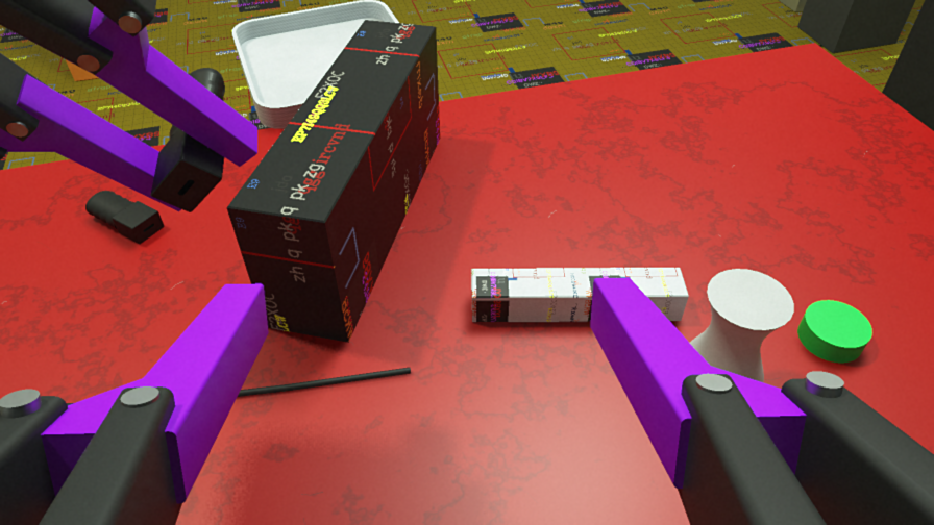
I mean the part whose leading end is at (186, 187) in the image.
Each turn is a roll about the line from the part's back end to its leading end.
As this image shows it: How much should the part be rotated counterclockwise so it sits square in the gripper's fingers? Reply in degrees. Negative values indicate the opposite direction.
-10
